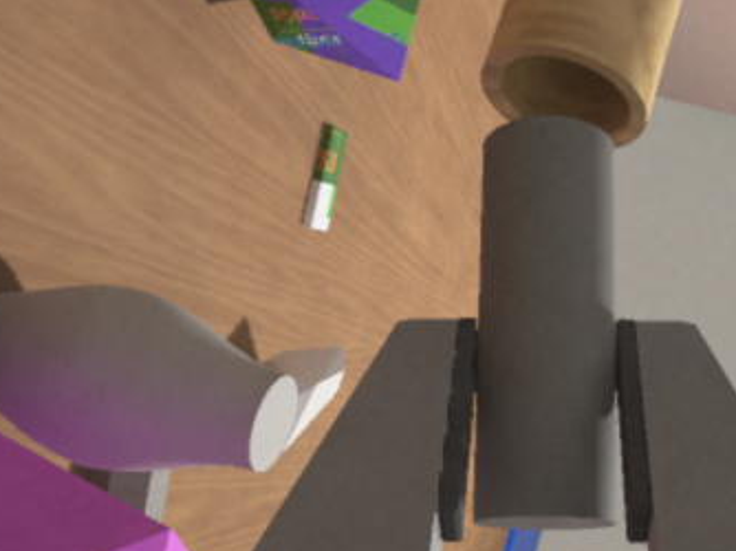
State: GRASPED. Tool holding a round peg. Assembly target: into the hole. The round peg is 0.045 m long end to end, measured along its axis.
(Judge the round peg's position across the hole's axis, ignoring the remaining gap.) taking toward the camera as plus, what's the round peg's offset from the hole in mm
+2 mm
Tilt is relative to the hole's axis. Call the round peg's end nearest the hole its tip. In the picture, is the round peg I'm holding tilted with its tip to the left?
Yes
